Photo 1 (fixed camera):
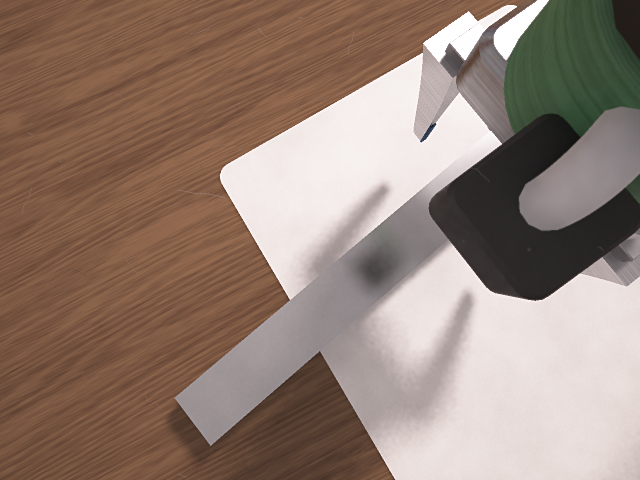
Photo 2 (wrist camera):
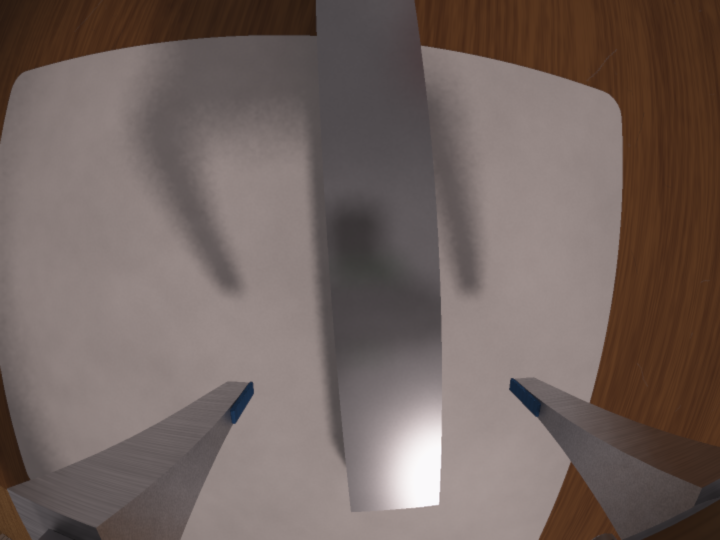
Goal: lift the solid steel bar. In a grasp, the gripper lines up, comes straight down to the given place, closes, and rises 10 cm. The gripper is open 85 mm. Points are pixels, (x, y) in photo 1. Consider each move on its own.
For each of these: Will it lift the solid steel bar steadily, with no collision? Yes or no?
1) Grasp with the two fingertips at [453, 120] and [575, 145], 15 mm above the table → No
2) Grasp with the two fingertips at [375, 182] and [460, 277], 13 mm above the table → No
